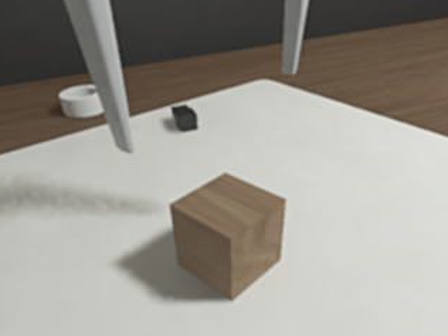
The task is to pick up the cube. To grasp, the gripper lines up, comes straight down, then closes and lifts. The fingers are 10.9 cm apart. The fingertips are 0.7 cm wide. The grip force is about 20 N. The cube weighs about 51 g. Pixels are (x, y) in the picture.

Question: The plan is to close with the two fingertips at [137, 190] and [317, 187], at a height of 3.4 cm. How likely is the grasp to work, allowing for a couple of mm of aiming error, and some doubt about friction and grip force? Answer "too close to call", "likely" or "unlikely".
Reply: unlikely
